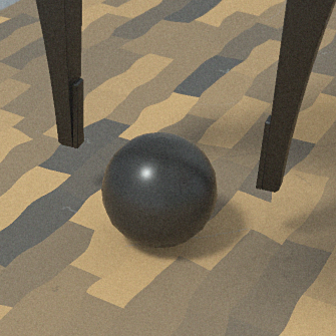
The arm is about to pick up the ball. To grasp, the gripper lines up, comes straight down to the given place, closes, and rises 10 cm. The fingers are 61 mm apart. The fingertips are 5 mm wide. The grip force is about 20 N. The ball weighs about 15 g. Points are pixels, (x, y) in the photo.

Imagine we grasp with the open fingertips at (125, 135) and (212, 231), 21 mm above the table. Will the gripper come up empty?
No.
